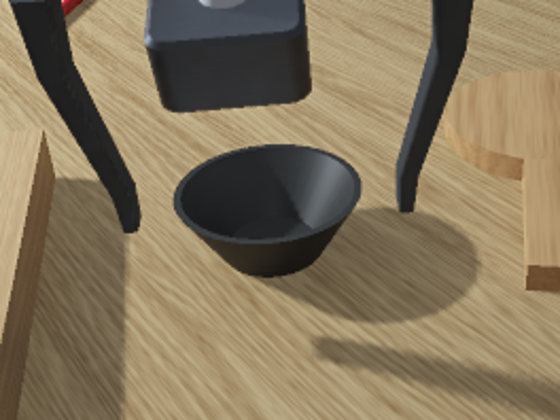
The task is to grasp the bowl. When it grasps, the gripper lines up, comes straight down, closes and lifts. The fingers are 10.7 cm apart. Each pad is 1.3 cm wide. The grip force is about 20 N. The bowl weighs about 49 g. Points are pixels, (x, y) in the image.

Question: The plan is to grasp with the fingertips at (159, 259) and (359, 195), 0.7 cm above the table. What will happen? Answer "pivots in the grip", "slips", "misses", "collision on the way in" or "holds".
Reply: holds
